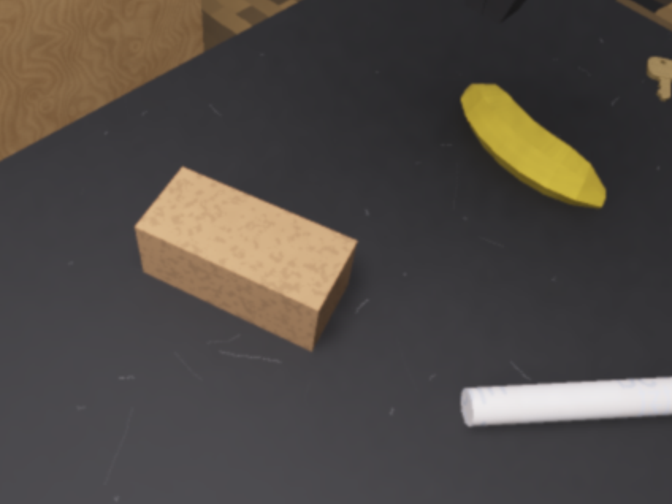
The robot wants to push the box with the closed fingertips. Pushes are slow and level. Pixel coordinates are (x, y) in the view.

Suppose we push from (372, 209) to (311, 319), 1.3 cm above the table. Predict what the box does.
It slides, and turns clockwise by about 40° (seen from above).

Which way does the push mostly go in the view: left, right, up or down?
down
